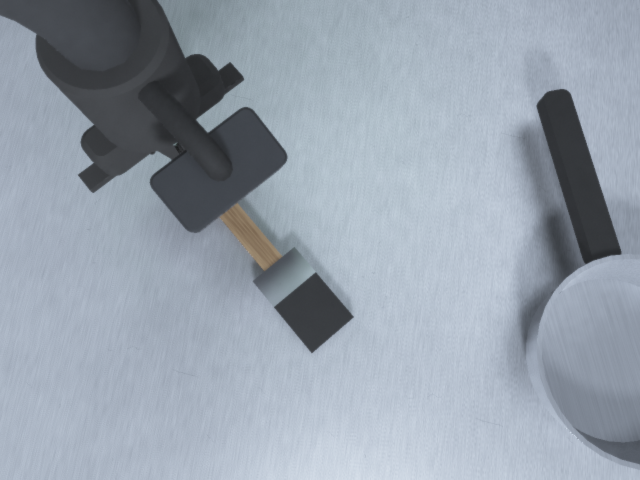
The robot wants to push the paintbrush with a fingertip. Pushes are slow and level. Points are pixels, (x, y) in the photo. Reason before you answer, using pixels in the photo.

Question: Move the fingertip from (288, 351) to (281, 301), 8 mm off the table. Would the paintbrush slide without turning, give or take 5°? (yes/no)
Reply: Center of mass: (276, 268)
Looking along the push, its line passes 1 mm right of the center of mass.
The fingertip meets that side 58° from head-on, so it slides along it, and the force ends up right of the center of mass.
That turns it counterclockwise.
Answer: no
